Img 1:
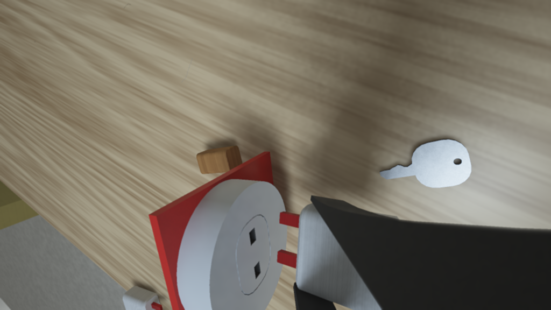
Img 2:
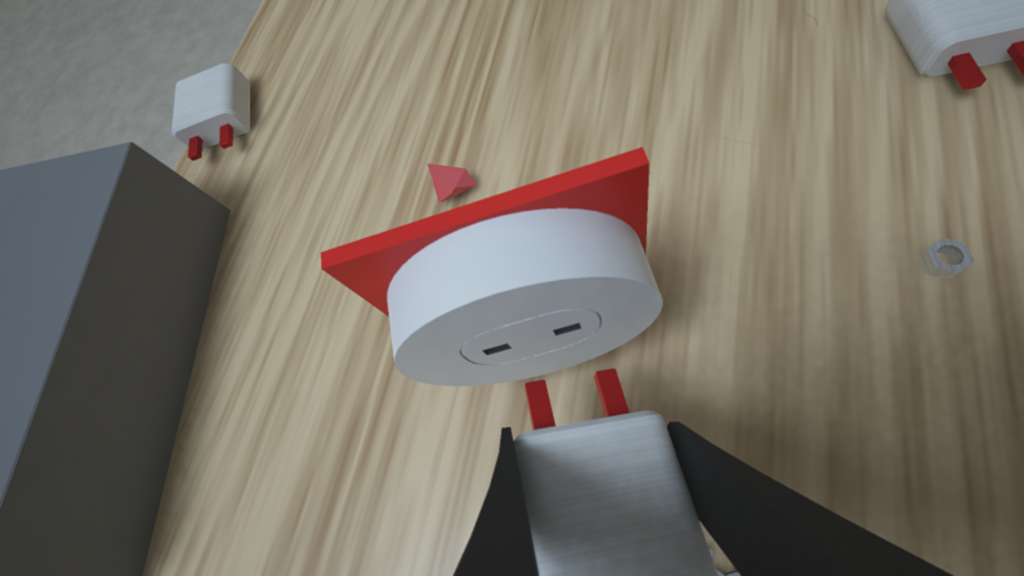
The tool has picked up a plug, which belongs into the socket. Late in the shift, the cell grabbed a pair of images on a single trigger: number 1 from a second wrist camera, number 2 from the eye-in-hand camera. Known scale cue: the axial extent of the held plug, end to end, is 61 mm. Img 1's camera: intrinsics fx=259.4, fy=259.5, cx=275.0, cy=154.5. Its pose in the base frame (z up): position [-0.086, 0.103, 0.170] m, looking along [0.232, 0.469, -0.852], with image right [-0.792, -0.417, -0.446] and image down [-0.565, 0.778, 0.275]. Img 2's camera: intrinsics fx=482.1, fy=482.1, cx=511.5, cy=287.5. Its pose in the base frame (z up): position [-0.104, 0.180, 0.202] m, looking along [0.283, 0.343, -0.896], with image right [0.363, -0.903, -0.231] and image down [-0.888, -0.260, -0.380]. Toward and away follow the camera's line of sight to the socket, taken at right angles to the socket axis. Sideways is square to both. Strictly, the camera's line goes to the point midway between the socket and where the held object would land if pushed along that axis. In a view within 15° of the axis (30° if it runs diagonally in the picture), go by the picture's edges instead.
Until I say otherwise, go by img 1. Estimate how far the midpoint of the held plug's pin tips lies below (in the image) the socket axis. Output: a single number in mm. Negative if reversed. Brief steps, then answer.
Tip at (279, 236), socket at (255, 253)
Gap along the axis ≈ 11.6 mm
Pushed straight in, it lands at (262, 232)
Its miss has a component of 21.6 px up in the image
Scale that way ≈ 1.83 px/mm
Offset = 21.6 / 1.83 = 11.8 mm
Final answer: -11.8

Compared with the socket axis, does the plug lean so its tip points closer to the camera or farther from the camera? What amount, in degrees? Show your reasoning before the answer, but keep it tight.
If it were straight, the plug would be seen about 66° from end-on
It's seen about 61° from end-on
Its back end leans 66 - 61 = 5° closer to the camera, so its tip points farther from the camera
Final answer: 5° farther

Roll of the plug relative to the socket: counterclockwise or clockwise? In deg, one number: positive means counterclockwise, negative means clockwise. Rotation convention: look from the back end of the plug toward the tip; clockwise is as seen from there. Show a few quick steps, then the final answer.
Across its tip, its midline runs from (278, 260) to (281, 211)
Matched to the socket, that would run from (281, 257) to (277, 213)
So it's rolled about 17° clockwise
Final answer: -17

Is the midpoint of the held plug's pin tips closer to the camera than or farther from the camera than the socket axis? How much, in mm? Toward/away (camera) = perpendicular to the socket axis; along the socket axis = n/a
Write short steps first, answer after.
Img 1: tip at (279, 236), socket at (255, 253)
Img 2: tip at (569, 377), socket at (531, 339)
Let g be the gap along the axis, d the offset away from img 1's camera, and s the offset downward in img 1
s ≈ -11.8 mm
In img 1 it looks 11.4 mm out along the axis: 0.88 g + 0.48 d + 0.02 s = 11.4
In img 2 it looks 8.4 mm across the axis (right is positive): -0.52 d - 0.85 s = 8.4
Solving: g = 11.5 mm, d = 3.1 mm
Final answer: 3.1 mm farther

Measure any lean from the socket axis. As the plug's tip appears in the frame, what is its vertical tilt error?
Tip tilted up

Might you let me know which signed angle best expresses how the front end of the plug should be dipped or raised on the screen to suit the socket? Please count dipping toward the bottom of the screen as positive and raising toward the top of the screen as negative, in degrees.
+4°
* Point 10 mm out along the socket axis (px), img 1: (270, 257)
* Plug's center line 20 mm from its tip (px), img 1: (311, 245)
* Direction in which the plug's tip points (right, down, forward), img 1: [-0.84, -0.06, 0.54]
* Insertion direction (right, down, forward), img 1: [-0.89, -0.03, 0.46]
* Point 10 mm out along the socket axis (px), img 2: (539, 371)
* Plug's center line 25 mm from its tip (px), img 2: (591, 460)
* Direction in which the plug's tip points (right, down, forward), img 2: [-0.18, -0.84, 0.52]
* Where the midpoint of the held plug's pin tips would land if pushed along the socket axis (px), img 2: (560, 341)
